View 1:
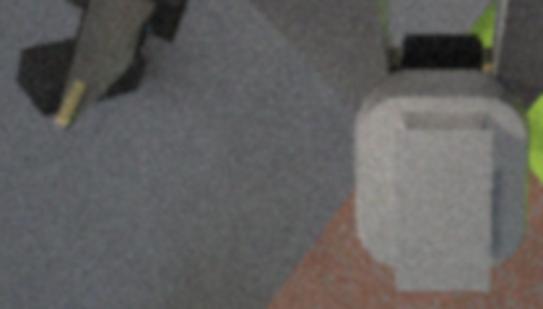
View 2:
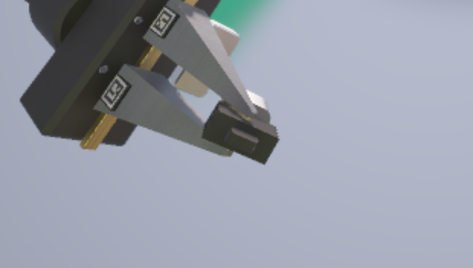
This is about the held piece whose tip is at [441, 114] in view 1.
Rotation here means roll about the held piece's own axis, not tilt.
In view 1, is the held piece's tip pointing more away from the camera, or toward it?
away
